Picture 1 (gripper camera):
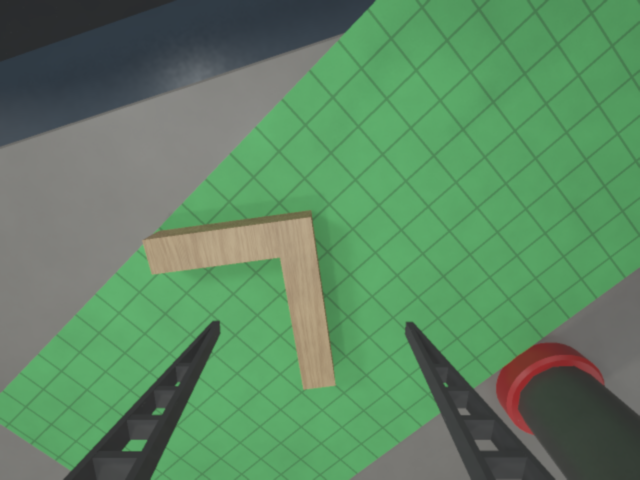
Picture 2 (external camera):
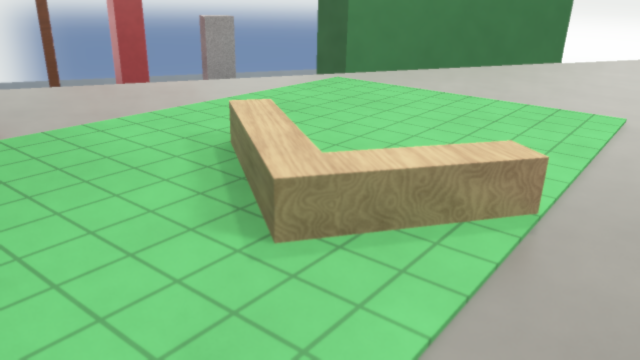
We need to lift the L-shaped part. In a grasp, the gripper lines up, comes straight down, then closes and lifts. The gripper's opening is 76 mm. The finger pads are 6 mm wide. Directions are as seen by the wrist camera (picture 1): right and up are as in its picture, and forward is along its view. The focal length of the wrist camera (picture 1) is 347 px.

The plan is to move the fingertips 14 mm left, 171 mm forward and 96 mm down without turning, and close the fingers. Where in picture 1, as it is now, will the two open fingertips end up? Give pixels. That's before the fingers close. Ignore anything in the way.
[259, 385] and [343, 385]

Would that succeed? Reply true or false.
false
